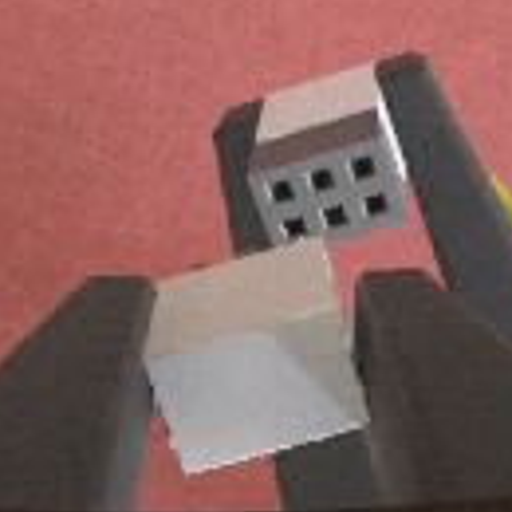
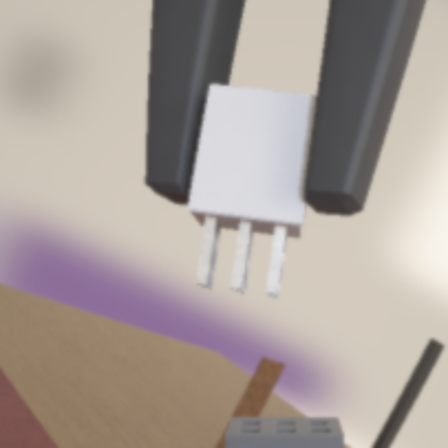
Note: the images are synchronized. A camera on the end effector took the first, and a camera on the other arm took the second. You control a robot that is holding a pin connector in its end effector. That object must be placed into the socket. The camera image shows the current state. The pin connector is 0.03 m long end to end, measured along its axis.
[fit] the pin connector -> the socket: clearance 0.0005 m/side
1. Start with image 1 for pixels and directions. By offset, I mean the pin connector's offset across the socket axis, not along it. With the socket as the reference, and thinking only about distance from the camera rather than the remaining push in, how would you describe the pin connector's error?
Further from the camera than the target
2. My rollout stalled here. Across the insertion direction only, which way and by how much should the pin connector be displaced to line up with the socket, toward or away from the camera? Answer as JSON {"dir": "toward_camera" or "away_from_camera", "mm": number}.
{"dir": "toward_camera", "mm": 1.3}
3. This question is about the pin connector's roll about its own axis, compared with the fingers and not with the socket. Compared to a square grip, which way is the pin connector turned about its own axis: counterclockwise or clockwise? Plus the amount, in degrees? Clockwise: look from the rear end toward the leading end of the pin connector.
counterclockwise, 15.8°
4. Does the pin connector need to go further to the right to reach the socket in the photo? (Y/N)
Y
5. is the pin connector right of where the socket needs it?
no
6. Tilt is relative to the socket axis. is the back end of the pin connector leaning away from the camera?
no
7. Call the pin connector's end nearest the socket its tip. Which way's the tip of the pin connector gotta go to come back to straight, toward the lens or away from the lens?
Toward
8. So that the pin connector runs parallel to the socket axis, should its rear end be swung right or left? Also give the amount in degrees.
left, 4.4°
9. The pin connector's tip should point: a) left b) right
b
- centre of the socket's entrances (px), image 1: (327, 199)
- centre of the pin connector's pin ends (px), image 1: (254, 277)
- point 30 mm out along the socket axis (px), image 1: (319, 323)
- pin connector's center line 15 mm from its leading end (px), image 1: (256, 329)
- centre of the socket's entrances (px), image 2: (284, 426)
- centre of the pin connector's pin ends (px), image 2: (237, 290)
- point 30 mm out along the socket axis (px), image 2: (284, 220)
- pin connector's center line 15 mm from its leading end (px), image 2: (252, 191)
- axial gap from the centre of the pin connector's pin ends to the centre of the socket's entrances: 19.9 mm
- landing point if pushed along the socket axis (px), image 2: (239, 423)
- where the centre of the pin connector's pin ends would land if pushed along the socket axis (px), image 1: (268, 201)
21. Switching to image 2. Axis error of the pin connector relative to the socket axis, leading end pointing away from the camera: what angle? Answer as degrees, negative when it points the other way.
-6.4
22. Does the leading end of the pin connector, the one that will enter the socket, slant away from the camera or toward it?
toward
